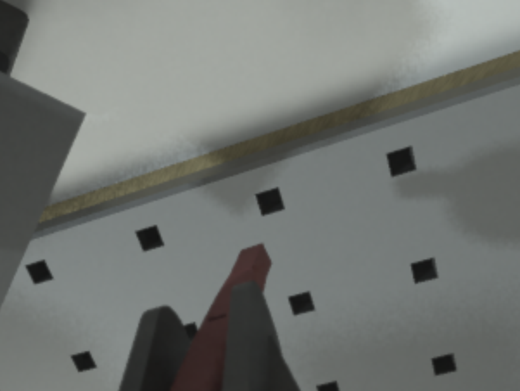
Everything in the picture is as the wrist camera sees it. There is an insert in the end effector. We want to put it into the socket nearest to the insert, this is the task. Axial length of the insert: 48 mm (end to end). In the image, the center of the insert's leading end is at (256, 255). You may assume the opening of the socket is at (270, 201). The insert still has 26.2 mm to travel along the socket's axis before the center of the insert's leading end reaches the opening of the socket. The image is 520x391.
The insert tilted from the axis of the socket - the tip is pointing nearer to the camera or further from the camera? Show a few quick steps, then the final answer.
Tip at (256, 255)
30 mm back along its center line: (210, 365)
If it were straight, that would be at (252, 354)
The difference has a component of 14.5 px further from the camera
At about 6.64 px/mm, that's 14.5 / 6.64 = 2.2 mm
Its rear end leans asin(2.2 / 30) = 4° that way, so its tip points nearer to the camera
Final answer: Nearer
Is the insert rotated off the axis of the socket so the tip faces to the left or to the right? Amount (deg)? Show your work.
Tip at (256, 255)
30 mm back along its center line: (210, 365)
If it were straight, that would be at (252, 354)
The difference has a component of 42.6 px to the left
At about 7.82 px/mm, that's 42.6 / 7.82 = 5.4 mm
Its rear end leans asin(5.4 / 30) = 10° that way, so its tip points to the right
Final answer: Right, 10°
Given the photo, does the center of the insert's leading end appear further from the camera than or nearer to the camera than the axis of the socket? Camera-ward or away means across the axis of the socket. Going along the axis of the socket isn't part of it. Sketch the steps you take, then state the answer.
Tip at (256, 255), socket at (270, 201)
Gap along the axis ≈ 26.2 mm
Pushed straight in, it lands at (259, 198)
Its miss has a component of 3.5 px nearer to the camera
Scale that way ≈ 5.12 px/mm
Offset = 3.5 / 5.12 = 0.7 mm
Final answer: Nearer
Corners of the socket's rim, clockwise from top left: (255, 194), (278, 187), (284, 209), (262, 215)
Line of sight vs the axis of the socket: 20°
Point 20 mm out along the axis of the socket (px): (269, 244)
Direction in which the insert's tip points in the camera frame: [0.27, -0.59, 0.76]
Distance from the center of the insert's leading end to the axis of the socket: 2.2 mm
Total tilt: 11°
